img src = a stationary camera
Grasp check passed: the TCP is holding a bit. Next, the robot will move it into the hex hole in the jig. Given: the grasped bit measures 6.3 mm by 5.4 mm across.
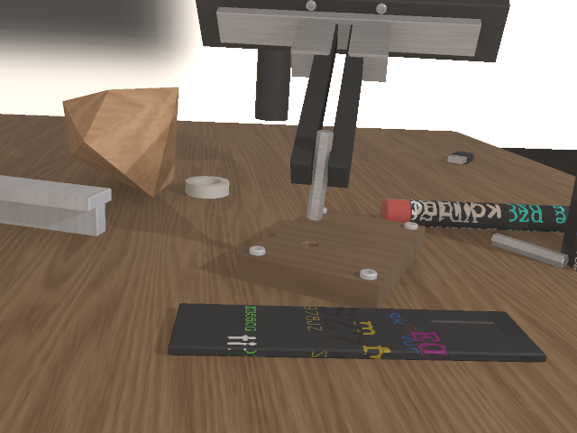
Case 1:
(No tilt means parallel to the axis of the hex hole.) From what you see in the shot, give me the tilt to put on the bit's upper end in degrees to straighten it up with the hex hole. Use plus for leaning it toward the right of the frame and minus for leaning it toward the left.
-3°

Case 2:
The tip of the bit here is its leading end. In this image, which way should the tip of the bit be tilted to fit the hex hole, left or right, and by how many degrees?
Right, 3 degrees

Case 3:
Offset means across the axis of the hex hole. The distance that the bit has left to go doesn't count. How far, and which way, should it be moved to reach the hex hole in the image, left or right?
0.9 mm left

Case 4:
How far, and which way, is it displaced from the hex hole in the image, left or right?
0.9 mm right
